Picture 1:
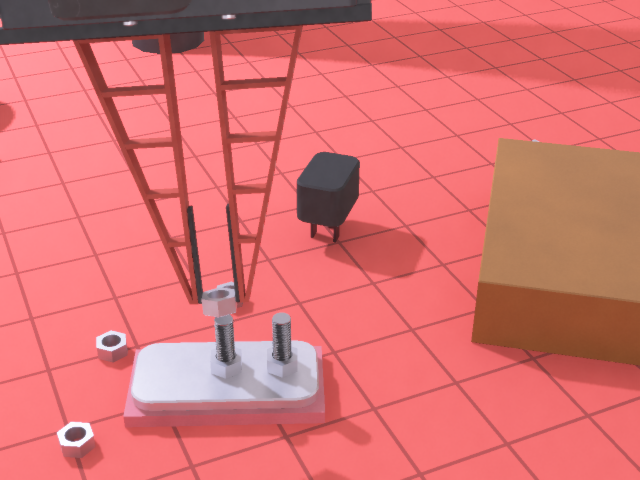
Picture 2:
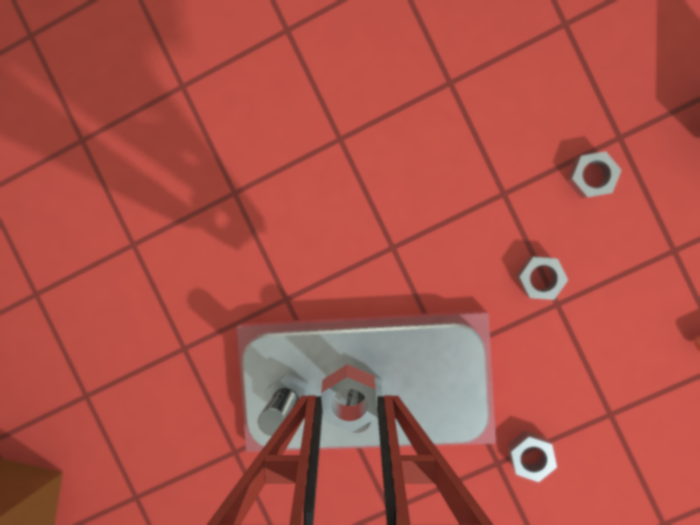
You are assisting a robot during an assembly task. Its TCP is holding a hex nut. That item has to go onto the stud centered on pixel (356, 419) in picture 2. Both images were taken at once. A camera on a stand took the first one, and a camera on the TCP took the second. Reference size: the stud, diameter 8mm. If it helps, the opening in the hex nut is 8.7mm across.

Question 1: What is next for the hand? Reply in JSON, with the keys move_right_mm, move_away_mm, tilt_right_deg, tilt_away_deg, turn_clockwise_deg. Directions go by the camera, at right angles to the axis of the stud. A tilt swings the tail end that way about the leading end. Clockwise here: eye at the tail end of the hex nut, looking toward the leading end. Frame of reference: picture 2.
{"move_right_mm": 3.7, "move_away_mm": 11.0, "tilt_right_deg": -8, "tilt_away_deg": -13, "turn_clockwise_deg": 0}
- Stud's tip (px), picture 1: (223,318)
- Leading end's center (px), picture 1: (220,310)
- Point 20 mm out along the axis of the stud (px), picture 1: (221,279)
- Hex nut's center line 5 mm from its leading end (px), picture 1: (219,298)
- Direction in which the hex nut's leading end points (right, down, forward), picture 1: [0.07, 0.94, 0.33]
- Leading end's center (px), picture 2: (349,390)
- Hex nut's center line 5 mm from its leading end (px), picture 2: (349,401)
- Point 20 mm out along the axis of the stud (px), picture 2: (350,446)
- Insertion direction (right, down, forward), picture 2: [0.09, -0.05, 0.99]
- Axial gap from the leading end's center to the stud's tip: 13.5 mm
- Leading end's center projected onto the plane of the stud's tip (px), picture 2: (353,376)
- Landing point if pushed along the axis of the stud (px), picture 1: (222,337)
